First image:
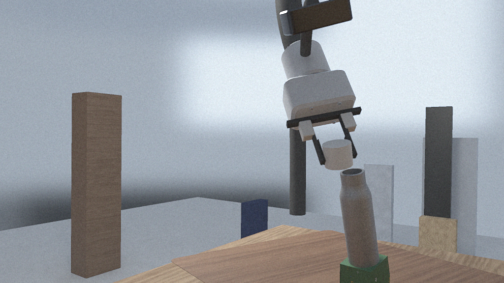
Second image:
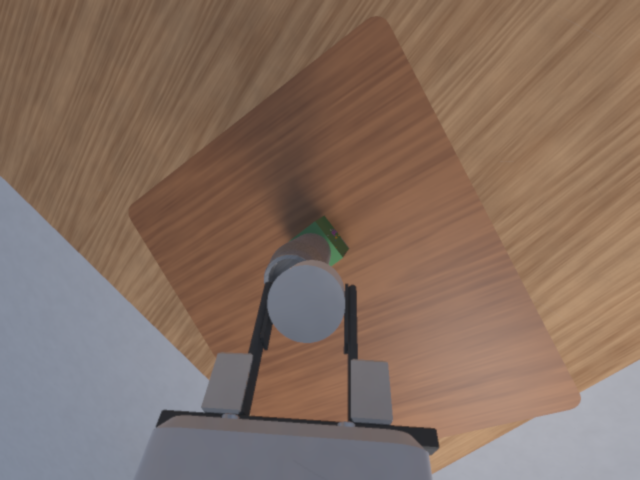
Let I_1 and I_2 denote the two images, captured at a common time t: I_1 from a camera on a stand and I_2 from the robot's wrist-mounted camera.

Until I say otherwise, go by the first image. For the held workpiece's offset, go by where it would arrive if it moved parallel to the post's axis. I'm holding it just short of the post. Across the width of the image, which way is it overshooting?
To the left.
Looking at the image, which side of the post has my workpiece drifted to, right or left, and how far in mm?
Left, 14 mm
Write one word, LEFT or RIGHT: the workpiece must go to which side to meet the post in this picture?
RIGHT
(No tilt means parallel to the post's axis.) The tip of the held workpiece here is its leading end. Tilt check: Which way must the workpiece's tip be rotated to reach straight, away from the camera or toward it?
The tip must be rotated 4° toward the camera.
